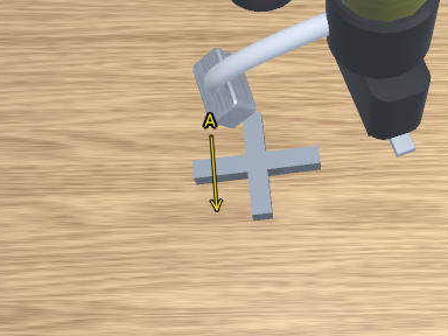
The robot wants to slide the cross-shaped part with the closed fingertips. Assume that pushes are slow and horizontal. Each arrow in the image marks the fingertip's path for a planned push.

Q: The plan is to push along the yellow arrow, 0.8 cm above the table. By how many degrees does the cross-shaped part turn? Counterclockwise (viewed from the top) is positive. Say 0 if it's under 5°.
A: 46
